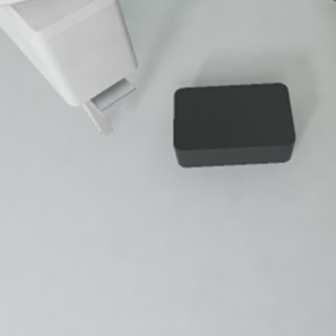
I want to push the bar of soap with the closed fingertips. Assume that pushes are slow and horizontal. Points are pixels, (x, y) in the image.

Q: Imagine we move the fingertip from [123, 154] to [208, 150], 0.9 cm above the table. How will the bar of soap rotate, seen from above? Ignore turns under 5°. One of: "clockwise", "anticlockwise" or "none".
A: anticlockwise
